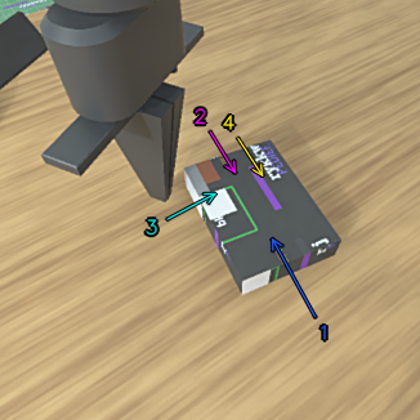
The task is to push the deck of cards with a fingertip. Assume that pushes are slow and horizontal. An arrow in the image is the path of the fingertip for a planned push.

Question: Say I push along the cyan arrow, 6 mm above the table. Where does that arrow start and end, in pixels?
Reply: From [167, 219] to [215, 193]

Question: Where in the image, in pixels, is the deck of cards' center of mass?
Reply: [257, 210]

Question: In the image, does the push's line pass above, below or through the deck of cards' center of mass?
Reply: Above it

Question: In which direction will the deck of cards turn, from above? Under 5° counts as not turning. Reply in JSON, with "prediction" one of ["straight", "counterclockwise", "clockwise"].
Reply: {"prediction": "clockwise"}
